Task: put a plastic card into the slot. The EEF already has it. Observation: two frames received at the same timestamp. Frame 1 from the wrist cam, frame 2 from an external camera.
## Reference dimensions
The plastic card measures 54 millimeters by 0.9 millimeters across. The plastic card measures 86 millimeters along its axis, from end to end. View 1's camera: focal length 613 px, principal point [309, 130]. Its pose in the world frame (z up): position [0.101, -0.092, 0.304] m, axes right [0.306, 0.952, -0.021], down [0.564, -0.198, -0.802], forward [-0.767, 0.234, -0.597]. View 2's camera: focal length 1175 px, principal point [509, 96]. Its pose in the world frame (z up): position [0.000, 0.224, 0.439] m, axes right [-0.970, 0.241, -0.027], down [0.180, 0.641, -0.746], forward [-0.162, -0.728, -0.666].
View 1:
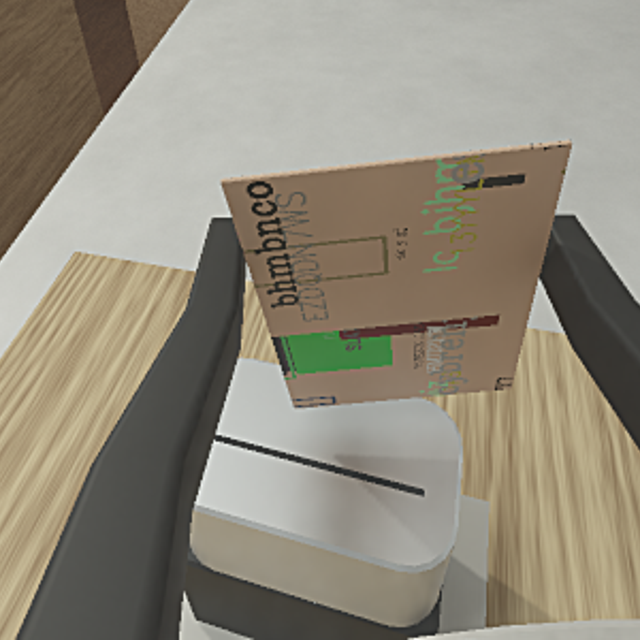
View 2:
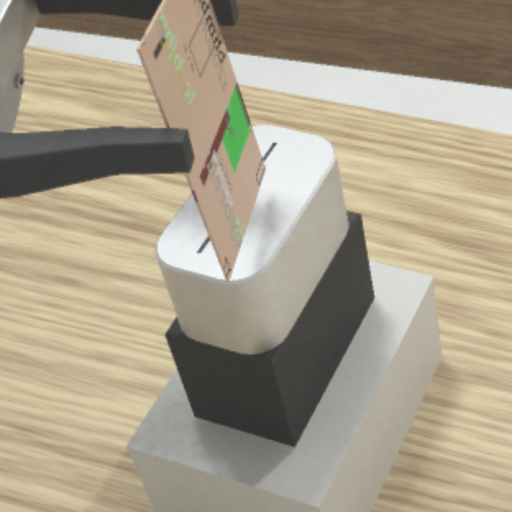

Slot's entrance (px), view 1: [312, 463]
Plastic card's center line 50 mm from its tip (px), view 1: [397, 288]

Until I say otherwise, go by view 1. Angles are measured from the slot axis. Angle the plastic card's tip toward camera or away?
toward

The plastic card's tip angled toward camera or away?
away
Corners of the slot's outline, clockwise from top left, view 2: [272, 143], [276, 144], [201, 252], [197, 251]

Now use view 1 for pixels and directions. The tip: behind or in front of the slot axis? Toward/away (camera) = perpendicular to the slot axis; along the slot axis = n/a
Behind

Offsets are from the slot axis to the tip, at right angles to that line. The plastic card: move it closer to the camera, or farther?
Closer
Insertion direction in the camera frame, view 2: [0.03, 0.75, 0.67]
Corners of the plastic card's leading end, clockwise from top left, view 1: [299, 405], [504, 386], [505, 389], [299, 408]

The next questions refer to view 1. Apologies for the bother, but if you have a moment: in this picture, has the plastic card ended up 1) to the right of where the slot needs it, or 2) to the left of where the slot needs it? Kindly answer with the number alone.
1

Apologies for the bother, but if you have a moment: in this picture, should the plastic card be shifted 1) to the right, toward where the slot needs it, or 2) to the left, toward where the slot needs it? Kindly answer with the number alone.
2
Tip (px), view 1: [401, 397]
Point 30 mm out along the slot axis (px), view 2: [222, 132]
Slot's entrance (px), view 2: [238, 195]
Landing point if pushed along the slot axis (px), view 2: [253, 245]

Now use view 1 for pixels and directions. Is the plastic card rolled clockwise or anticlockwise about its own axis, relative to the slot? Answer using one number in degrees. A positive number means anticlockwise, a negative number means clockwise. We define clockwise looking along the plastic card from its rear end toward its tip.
17

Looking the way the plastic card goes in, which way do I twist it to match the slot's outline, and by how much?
Clockwise, 17°
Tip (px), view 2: [247, 222]
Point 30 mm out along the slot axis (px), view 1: [310, 397]
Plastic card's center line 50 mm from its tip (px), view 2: [203, 98]
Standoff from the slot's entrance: 11.3 mm
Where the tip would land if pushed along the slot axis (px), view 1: [398, 421]

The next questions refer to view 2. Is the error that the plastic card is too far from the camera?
No

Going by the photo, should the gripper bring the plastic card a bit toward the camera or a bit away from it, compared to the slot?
A bit away from the camera, 24.7 mm.

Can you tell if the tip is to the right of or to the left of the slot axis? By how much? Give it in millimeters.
Right, 0.6 mm
